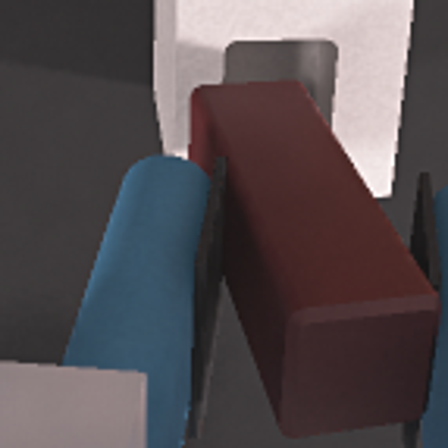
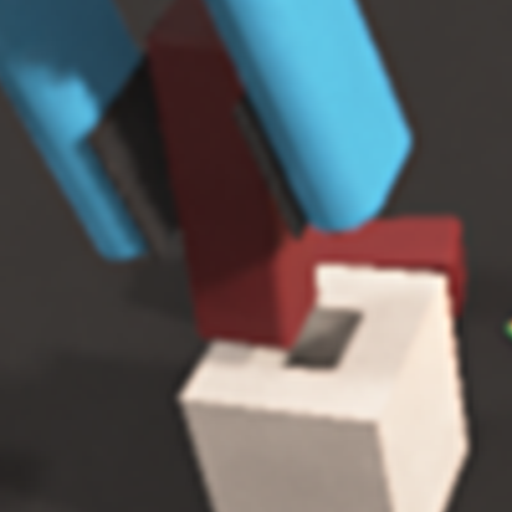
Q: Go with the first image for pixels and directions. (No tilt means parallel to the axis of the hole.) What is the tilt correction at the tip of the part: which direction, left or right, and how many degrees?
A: Right, 5°
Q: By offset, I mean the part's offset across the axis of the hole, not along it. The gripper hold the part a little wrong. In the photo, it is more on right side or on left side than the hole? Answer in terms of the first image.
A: Left side
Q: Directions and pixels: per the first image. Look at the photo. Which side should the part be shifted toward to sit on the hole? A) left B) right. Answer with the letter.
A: B
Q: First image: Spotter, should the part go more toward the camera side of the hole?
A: Yes
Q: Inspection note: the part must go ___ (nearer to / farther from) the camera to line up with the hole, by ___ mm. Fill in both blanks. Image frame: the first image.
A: Nearer to, 1 mm
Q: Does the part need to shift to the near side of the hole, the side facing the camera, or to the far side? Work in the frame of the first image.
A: near
